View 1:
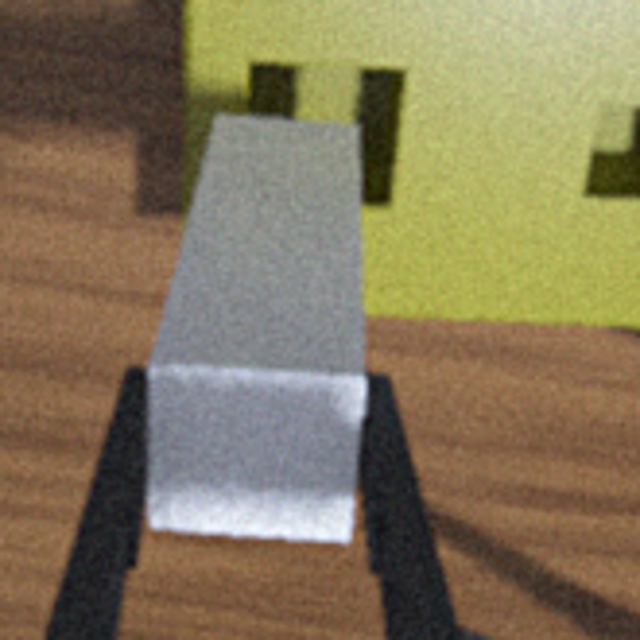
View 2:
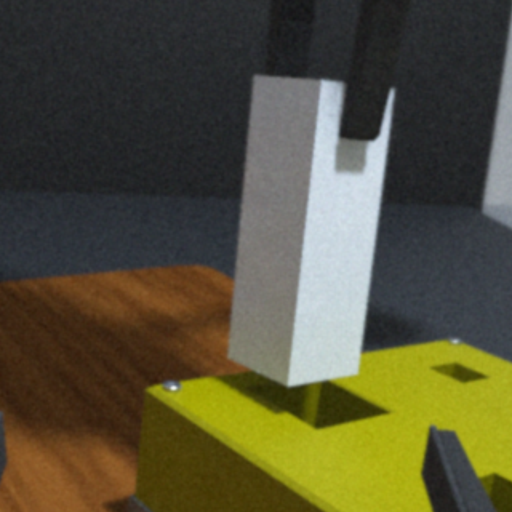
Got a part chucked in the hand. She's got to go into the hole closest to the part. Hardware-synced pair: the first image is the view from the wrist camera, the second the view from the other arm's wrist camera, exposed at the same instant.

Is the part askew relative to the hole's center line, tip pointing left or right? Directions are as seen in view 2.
Right
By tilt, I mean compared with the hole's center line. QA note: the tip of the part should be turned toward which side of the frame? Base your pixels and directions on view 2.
Left
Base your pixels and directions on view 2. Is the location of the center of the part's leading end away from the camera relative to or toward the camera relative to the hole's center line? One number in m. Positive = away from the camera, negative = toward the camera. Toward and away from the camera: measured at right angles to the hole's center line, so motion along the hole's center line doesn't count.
0.0008
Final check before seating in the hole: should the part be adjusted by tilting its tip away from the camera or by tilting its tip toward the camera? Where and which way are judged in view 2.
It should be adjusted by tilting its tip 2° away from the camera.
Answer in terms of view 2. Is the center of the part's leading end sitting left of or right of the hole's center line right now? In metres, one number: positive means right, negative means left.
-0.0098
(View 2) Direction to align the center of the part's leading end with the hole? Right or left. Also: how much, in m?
Right, 0.0098 m
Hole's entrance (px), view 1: [322, 138]
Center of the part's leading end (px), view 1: [284, 183]
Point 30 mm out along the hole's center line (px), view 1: [327, 204]
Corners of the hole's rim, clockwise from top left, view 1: [249, 62], [405, 70], [390, 208], [243, 202]
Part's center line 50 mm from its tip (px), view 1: [268, 318]
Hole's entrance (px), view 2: [320, 399]
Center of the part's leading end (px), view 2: [292, 365]
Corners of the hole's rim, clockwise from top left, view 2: [247, 388], [322, 375], [393, 411], [317, 428]
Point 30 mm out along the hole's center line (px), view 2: [334, 304]
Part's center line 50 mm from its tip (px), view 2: [310, 201]
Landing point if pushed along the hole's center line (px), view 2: [288, 393]
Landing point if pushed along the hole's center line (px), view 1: [284, 164]
